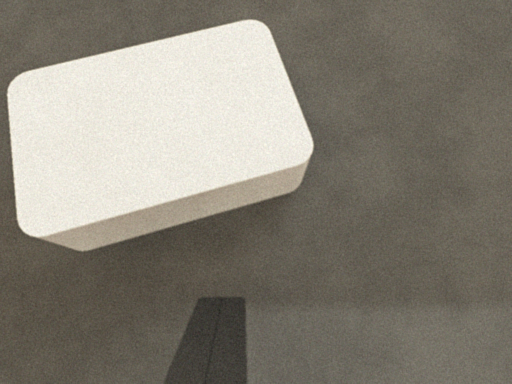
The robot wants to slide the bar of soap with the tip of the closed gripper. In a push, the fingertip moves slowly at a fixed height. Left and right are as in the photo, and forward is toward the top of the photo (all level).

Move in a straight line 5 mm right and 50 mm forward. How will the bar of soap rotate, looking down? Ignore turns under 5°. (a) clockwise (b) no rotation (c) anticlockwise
c

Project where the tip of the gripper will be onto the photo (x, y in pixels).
[241, 153]

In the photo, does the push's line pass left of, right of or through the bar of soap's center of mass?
Right of it

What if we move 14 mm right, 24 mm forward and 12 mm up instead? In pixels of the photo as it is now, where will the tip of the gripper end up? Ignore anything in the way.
[268, 217]

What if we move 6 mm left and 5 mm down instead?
[204, 304]
